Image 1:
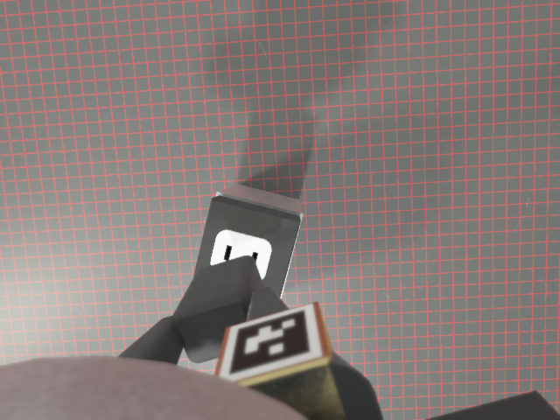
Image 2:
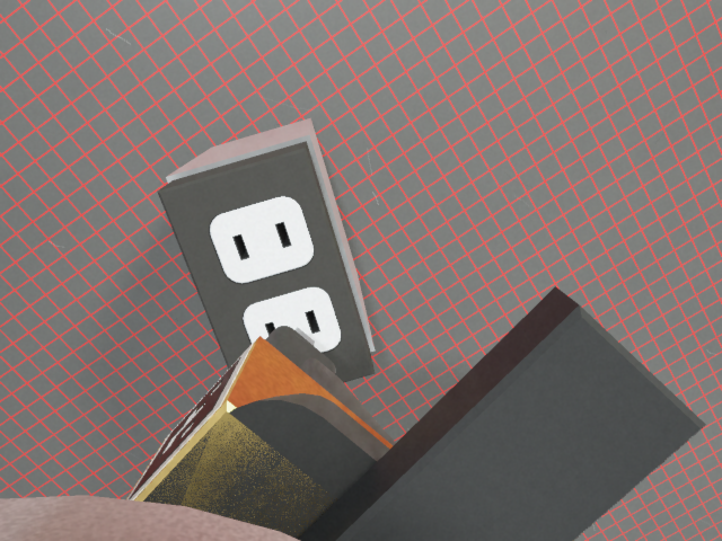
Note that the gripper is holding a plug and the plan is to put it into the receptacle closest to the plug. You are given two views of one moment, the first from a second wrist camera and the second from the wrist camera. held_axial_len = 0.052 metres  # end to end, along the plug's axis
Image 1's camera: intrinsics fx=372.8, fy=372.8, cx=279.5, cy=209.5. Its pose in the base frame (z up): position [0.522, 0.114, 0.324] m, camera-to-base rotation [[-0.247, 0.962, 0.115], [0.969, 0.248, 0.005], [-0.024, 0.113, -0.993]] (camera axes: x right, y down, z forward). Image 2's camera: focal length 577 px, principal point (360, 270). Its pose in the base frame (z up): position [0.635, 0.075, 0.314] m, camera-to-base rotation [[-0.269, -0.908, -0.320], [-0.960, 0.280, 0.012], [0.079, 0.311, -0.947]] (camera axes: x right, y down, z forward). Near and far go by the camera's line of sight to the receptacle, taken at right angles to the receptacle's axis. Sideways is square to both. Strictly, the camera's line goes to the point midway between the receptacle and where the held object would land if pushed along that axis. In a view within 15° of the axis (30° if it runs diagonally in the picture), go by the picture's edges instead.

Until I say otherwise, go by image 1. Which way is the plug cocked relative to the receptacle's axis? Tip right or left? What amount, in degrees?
4° left

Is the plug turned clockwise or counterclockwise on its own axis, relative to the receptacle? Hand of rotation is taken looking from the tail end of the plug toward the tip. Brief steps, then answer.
Across its tip, its midline runs from (220, 270) to (252, 261)
Matched to the receptacle, that would run from (220, 262) to (252, 269)
So it's rolled about 32° counterclockwise
=> counterclockwise

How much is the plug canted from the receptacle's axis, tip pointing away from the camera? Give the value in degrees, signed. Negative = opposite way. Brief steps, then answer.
If it were straight, the plug would be seen about 17° from end-on
It's seen about 23° from end-on
Its tail end leans 23 - 17 = 6° away from the camera, so its tip points toward the camera
=> -6

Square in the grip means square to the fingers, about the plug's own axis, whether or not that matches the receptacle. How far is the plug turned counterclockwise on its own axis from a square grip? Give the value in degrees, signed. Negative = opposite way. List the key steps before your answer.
Across its tip, its midline runs from (220, 270) to (252, 261)
Square in the fingers, that would run from (220, 270) to (252, 261)
So it's rolled about 0°
=> 0
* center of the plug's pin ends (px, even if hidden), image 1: (236, 266)
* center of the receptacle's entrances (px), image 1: (240, 256)
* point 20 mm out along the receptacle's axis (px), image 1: (234, 267)
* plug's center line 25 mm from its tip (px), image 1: (228, 291)
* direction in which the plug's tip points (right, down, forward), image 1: [0.00, -0.23, 0.97]
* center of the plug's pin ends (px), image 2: (289, 351)
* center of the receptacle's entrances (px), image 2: (292, 327)
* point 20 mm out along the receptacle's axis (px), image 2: (290, 357)
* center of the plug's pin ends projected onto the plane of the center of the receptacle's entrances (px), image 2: (291, 327)
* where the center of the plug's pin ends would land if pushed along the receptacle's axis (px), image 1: (241, 256)
